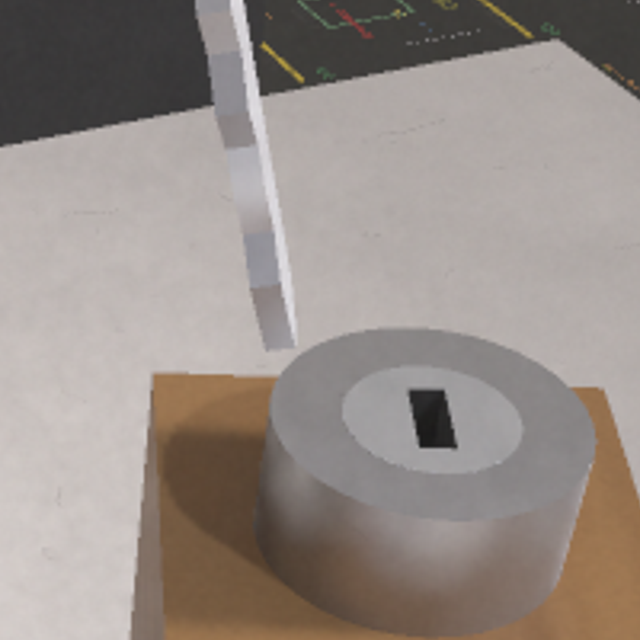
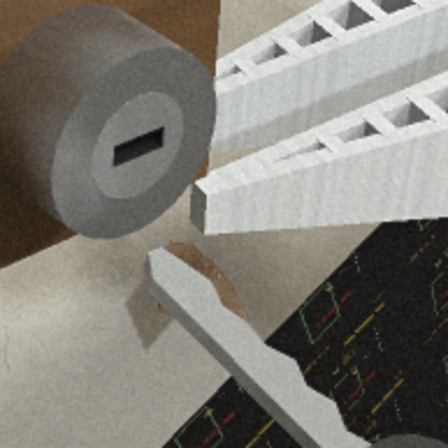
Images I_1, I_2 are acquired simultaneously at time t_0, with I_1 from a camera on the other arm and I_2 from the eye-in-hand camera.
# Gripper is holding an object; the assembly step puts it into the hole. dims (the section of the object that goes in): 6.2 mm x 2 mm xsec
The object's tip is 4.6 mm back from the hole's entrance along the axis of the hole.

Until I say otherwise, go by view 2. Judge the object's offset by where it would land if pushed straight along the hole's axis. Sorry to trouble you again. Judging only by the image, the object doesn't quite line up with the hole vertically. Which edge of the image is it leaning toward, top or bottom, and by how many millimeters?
Bottom, 8.6 mm
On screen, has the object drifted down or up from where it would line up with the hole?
Down
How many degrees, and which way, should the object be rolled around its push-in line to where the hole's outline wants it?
6° counterclockwise.
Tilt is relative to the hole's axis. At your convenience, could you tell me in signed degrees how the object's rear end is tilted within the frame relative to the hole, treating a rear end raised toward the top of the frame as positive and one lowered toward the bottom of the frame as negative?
-10°
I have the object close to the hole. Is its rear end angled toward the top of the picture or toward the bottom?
Bottom
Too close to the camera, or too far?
Too far.
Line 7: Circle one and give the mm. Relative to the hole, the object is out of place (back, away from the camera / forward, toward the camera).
Back, away from the camera, 6.5 mm
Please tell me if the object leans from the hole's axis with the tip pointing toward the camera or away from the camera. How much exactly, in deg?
toward, 12 deg
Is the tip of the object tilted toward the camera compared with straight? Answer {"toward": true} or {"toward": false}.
{"toward": true}
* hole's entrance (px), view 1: (432, 418)
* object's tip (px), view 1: (281, 341)
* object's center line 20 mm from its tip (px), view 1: (231, 68)
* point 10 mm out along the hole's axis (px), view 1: (458, 291)
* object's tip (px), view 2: (152, 255)
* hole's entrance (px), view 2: (138, 146)
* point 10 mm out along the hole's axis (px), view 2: (207, 192)
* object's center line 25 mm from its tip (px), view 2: (314, 418)
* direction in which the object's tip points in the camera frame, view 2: [-0.71, -0.69, 0.14]
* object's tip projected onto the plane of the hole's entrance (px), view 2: (123, 235)
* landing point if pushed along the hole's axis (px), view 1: (273, 397)
